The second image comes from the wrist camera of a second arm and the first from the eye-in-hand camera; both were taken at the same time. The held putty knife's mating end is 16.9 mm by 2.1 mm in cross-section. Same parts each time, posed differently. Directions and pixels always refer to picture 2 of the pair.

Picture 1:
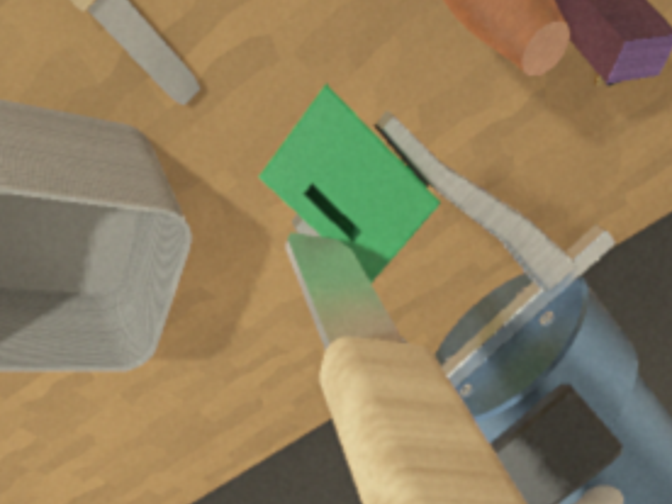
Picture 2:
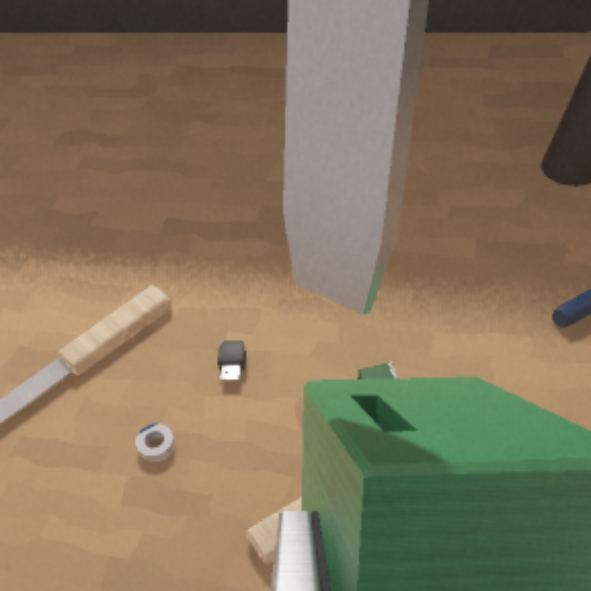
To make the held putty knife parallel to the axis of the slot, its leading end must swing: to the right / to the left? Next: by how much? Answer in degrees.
right, 3°
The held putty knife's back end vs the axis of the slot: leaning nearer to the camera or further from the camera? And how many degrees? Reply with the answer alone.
nearer, 14°

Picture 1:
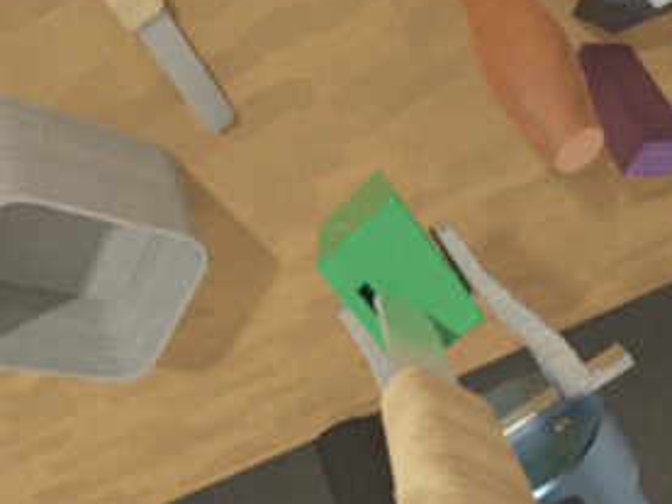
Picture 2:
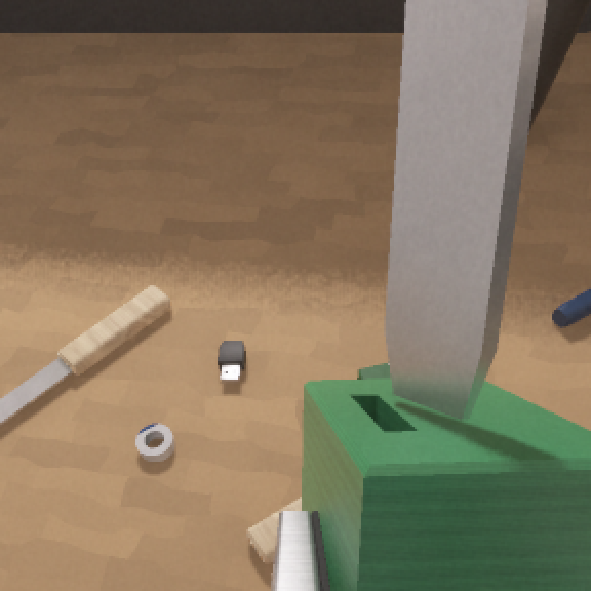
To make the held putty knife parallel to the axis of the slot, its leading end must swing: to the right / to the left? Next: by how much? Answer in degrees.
0°
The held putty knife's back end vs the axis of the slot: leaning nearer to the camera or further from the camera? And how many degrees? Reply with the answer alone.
nearer, 3°

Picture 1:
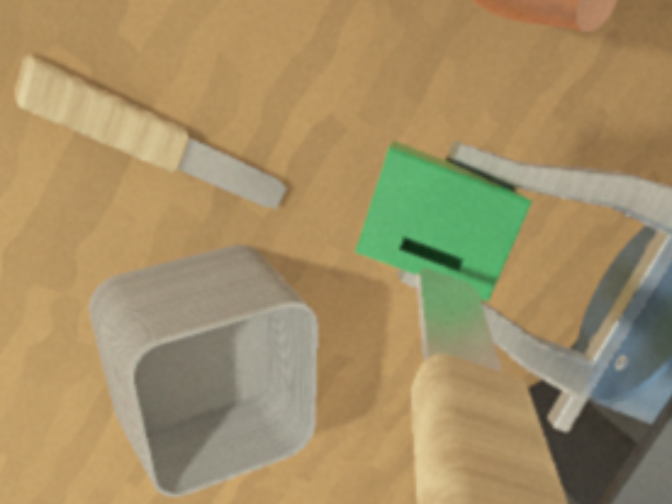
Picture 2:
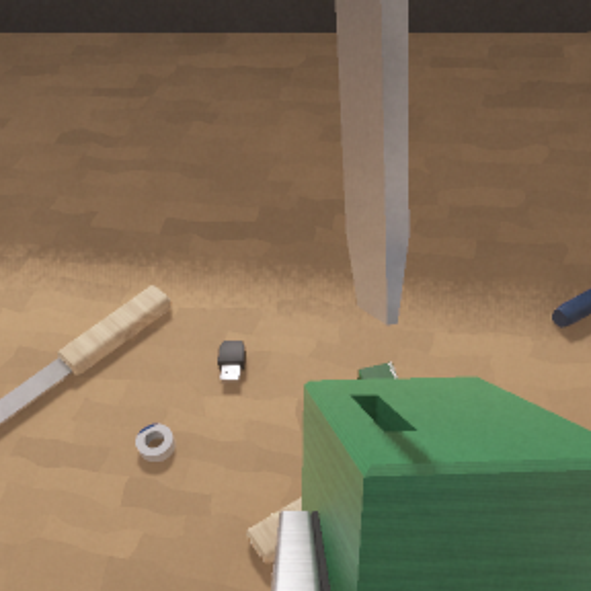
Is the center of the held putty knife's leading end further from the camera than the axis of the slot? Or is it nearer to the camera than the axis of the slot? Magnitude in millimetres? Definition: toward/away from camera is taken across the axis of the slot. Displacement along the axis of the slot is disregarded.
nearer, 5.3 mm
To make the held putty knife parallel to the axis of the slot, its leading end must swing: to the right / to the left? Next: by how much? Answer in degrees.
left, 5°
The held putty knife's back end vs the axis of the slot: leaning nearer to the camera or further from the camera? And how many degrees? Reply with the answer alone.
nearer, 5°

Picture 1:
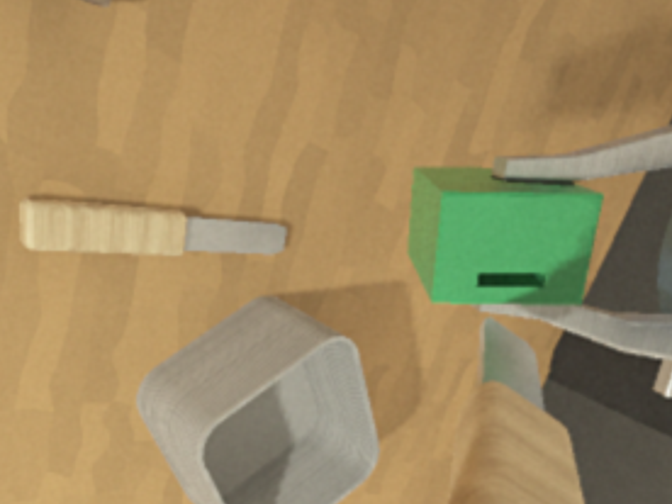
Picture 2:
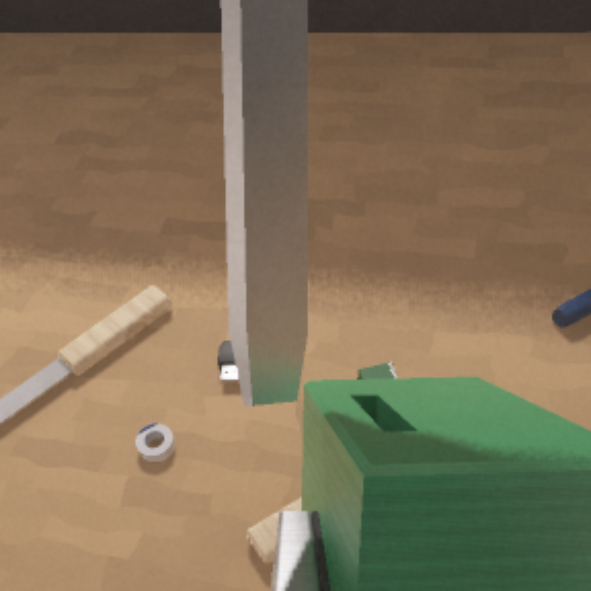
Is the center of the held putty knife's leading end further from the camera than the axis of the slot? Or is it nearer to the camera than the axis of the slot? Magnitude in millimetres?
nearer, 3.1 mm
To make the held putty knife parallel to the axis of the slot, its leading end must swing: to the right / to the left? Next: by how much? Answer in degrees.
left, 2°
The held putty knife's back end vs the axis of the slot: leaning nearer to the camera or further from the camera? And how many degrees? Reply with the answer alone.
further, 11°

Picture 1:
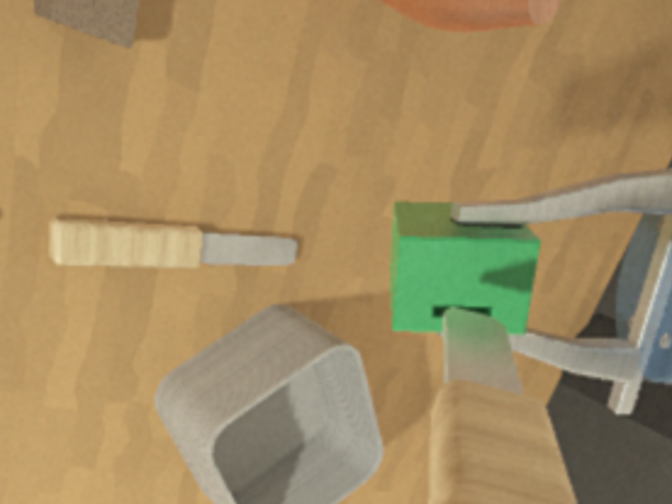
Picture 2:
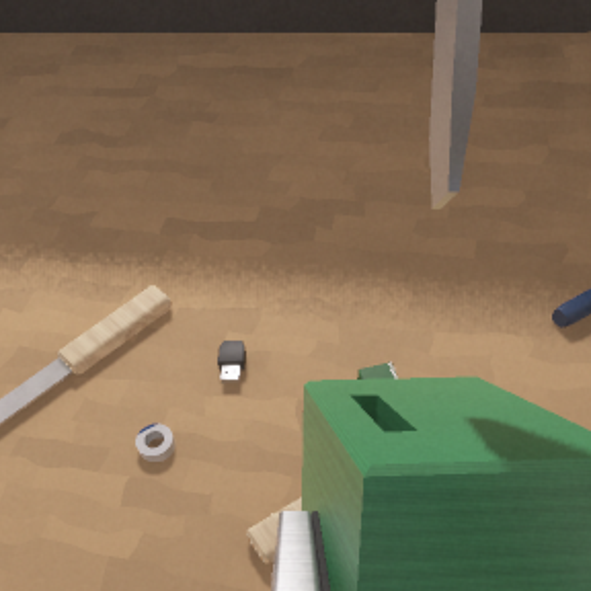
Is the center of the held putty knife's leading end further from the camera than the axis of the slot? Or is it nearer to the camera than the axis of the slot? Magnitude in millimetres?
further, 1.4 mm
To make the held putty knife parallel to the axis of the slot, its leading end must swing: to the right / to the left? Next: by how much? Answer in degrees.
left, 2°
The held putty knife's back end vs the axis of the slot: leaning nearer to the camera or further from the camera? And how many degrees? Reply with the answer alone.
further, 4°

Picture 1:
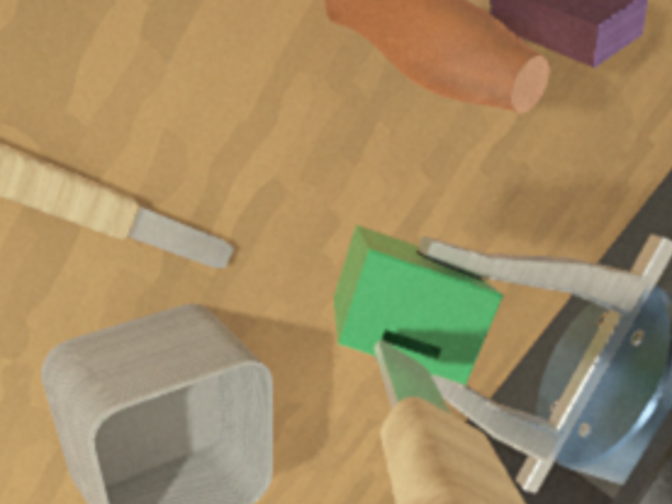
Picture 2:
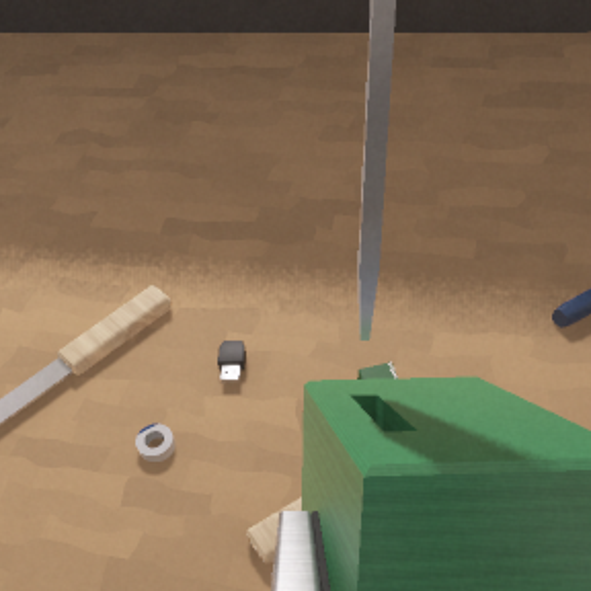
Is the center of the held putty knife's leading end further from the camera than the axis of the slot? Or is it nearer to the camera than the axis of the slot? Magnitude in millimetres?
further, 3.9 mm
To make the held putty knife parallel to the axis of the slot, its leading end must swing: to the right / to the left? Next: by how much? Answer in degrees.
0°
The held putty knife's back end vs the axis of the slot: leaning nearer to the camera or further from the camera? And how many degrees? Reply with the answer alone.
0°
